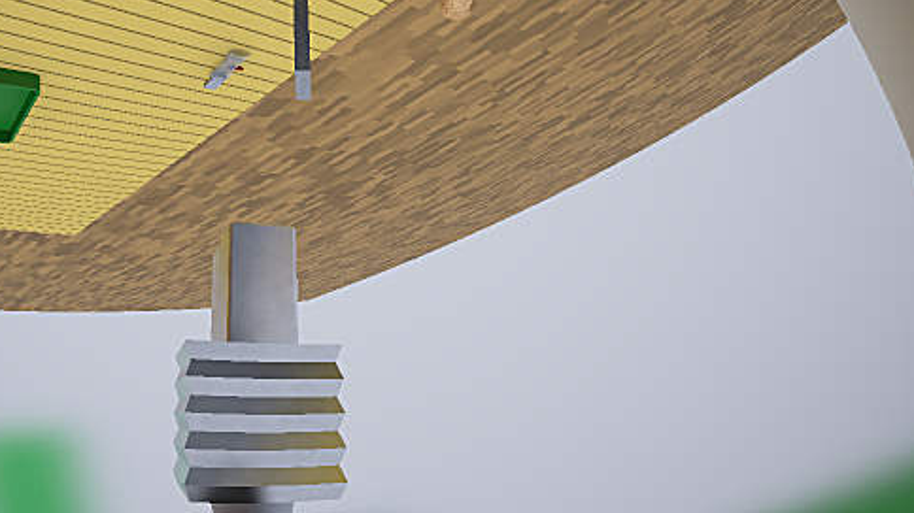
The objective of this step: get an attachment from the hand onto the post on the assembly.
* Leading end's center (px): (251, 241)
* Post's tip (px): (303, 86)
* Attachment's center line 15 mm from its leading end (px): (250, 401)
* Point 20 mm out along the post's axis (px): (308, 266)
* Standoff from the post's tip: 18 mm
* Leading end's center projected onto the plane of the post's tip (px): (252, 68)
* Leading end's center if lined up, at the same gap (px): (307, 249)
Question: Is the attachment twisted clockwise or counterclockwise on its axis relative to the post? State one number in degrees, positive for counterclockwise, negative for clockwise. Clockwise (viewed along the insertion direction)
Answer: -16
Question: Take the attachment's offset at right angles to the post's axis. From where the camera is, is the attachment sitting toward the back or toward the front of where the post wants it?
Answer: front
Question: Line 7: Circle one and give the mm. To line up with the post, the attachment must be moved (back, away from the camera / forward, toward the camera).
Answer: Back, away from the camera, 5 mm
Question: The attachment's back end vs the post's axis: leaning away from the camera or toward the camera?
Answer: Toward
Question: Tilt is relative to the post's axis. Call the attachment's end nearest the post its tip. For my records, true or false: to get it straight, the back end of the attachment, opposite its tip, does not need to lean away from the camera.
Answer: False
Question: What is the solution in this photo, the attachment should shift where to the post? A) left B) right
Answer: B
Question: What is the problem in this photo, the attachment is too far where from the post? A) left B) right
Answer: A
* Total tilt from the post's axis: 6°
